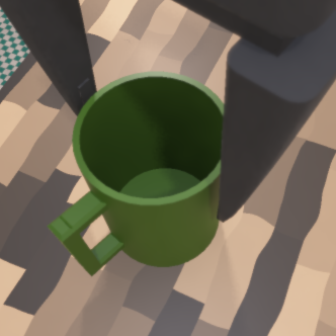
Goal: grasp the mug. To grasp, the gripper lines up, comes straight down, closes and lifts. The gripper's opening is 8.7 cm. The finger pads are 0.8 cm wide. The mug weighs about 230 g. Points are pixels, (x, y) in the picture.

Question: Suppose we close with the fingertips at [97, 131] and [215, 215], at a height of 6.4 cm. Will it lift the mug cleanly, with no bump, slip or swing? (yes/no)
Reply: yes
